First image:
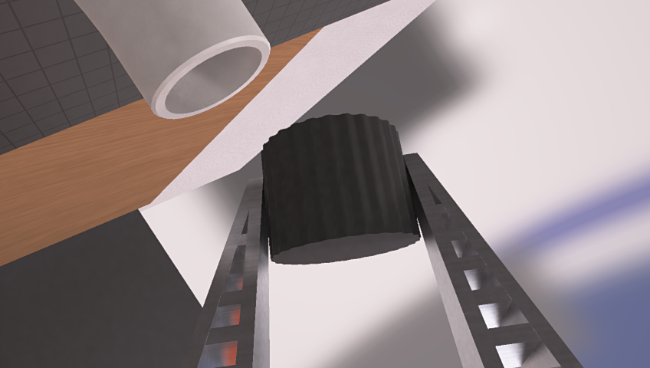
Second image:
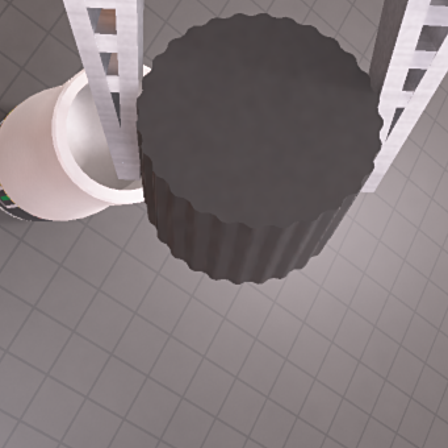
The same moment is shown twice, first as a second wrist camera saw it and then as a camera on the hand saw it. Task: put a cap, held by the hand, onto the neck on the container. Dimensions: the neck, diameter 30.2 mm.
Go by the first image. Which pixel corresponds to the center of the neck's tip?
x=215, y=82

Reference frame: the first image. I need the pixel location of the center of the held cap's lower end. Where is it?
x=329, y=148

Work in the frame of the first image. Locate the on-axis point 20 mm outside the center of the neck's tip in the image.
x=264, y=155

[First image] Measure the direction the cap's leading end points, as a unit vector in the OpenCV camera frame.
[-0.14, -0.94, 0.32]

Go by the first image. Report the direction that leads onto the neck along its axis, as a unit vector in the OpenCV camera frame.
[-0.55, -0.83, 0.01]

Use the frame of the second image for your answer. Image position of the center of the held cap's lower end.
x=242, y=187

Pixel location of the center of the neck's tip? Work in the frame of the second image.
x=124, y=130

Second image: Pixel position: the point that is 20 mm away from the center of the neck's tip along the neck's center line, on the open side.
x=161, y=116

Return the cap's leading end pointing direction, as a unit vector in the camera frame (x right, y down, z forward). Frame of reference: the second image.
[-0.02, 0.45, 0.89]

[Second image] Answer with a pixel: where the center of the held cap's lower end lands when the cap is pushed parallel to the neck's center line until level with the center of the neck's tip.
x=182, y=193

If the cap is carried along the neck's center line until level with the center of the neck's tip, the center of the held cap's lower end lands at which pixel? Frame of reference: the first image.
x=274, y=64

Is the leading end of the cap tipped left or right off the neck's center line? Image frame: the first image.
right

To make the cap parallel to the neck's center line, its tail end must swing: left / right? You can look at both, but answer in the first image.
right

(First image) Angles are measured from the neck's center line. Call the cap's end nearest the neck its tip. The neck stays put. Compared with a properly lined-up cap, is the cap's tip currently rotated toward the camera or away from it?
The tip is rotated 20° away from the camera.

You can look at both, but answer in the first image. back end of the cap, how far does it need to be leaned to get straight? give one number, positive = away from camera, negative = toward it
+20°

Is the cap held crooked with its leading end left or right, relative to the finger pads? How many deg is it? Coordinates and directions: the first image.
0°

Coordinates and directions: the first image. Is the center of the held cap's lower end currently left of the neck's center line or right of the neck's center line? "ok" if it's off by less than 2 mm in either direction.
right

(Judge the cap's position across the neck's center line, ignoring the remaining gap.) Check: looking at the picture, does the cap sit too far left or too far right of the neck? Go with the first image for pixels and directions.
Too far right

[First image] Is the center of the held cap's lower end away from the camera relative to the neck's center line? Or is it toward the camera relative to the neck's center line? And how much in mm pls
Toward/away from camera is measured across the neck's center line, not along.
away, 11.5 mm

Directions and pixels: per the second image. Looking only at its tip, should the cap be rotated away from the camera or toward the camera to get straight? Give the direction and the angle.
Toward the camera, 18°
